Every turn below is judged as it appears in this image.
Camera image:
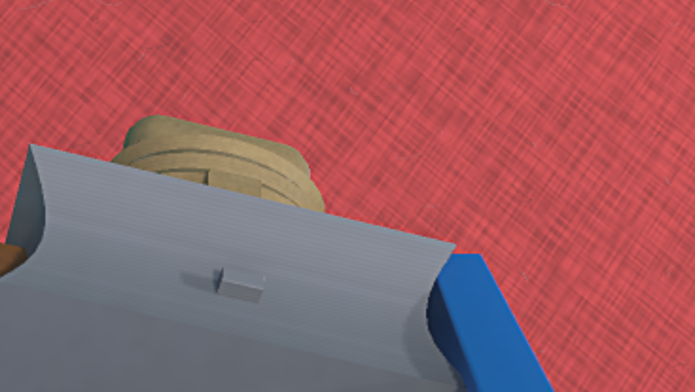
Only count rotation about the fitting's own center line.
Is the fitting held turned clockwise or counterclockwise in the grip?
clockwise
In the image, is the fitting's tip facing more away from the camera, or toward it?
away
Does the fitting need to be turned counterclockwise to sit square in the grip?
yes
